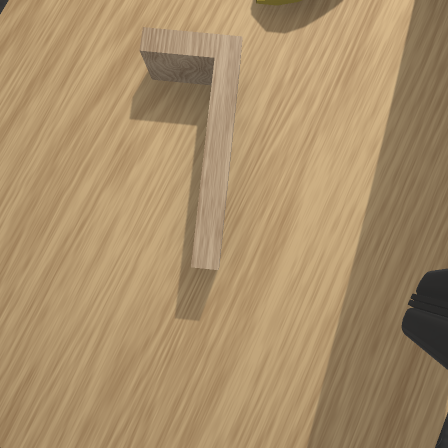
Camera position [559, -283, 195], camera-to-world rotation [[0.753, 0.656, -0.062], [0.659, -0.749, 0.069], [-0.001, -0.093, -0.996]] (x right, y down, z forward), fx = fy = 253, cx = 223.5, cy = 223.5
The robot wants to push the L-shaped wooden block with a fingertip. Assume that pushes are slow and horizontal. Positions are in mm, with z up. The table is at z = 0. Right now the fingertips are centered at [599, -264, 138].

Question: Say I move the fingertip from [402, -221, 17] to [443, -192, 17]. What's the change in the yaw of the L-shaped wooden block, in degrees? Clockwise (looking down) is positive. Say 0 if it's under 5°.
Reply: 15
